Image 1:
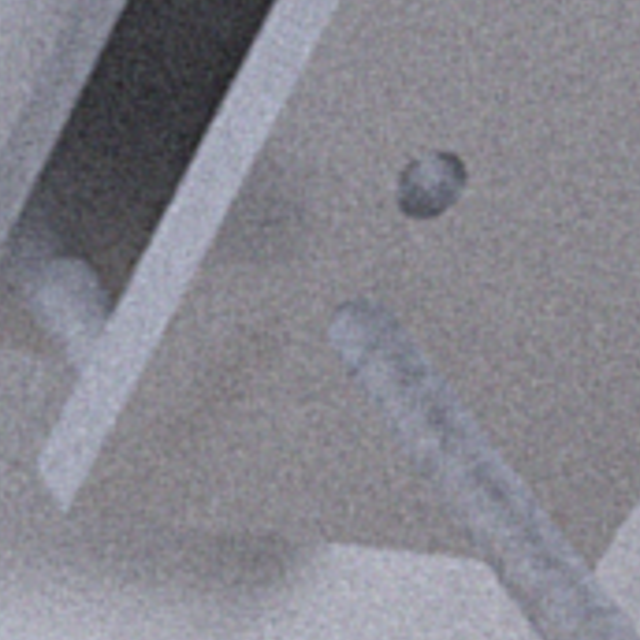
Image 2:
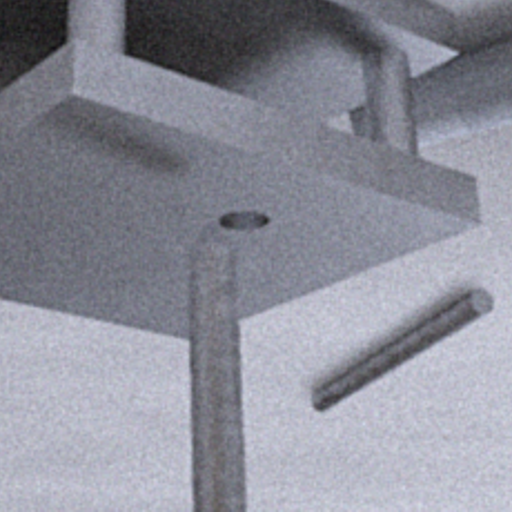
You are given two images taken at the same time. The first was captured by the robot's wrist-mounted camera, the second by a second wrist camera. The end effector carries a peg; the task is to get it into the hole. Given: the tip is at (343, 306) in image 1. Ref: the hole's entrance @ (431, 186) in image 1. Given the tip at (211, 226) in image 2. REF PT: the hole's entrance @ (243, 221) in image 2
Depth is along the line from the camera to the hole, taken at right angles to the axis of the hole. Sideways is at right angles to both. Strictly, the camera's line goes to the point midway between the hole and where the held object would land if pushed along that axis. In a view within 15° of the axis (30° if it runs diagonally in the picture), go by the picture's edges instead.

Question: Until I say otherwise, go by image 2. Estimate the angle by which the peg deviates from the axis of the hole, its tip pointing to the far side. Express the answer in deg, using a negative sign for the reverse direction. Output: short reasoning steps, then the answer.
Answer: If it were straight, the peg would be seen about 69° from end-on
It's seen about 66° from end-on
Its back end leans 69 - 66 = 3° to the near side, so its tip points to the far side
Answer: 3
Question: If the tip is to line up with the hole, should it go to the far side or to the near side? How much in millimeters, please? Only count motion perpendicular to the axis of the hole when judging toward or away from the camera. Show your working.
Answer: Image 2: tip at (211, 226), hole at (243, 221)
Image 1: tip at (343, 306), hole at (431, 186)
Let g be the gap along the axis, d the offset away from image 2's camera, and s the offset to the right in image 2
s ≈ -3.0 mm
In image 2 it looks 0.4 mm out along the axis: 0.93 g + 0.37 d = 0.4
In image 1 it looks -9.0 mm across the axis (right is positive): 0.9 d + 0.44 s = -9.0
Solving: g = 3.8 mm, d = -8.5 mm
Answer: 8.5 mm to the far side
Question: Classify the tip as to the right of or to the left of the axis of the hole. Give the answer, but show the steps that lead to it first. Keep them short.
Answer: Tip at (211, 226), hole at (243, 221)
Gap along the axis ≈ 3.8 mm
Pushed straight in, it lands at (210, 186)
Its miss has a component of 32.2 px left
Scale that way ≈ 10.65 px/mm
Offset = 32.2 / 10.65 = 3.0 mm
Answer: Left
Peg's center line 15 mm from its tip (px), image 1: (452, 452)
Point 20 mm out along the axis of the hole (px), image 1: (596, 367)
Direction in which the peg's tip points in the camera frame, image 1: [-0.54, -0.61, 0.58]
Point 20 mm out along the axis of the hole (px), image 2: (250, 434)
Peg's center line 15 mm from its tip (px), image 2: (216, 393)
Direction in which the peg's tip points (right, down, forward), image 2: [-0.02, -0.83, 0.56]
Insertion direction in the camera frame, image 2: [-0.01, -0.85, 0.53]
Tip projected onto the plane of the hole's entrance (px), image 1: (316, 272)
